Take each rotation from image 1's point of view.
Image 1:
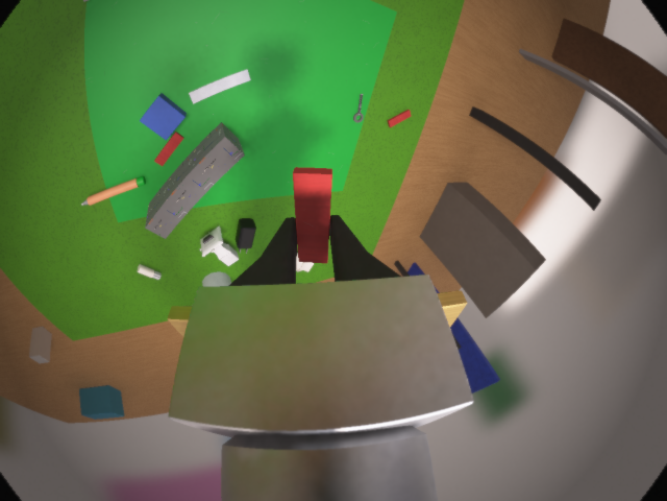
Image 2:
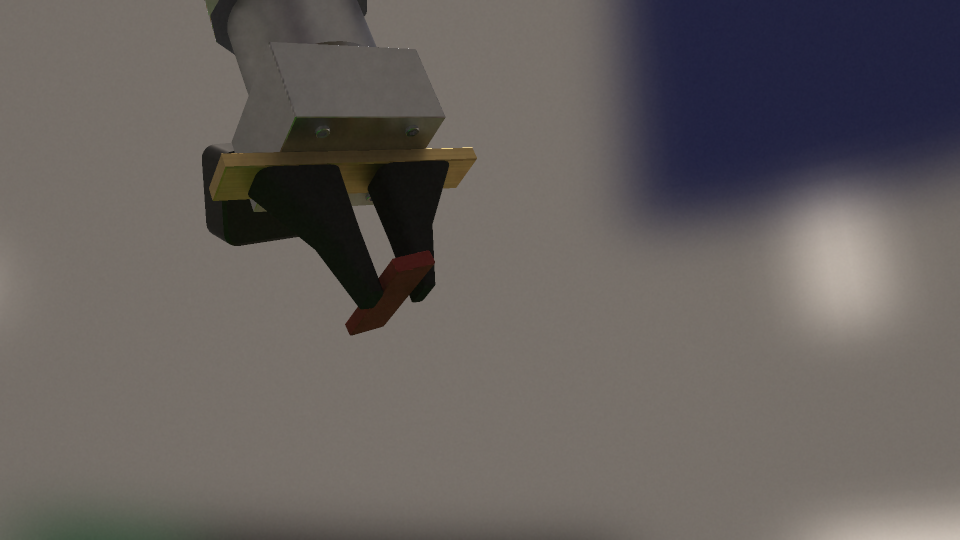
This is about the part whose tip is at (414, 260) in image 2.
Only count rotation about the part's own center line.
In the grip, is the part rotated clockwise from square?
yes
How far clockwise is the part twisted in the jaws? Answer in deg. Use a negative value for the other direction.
6.3
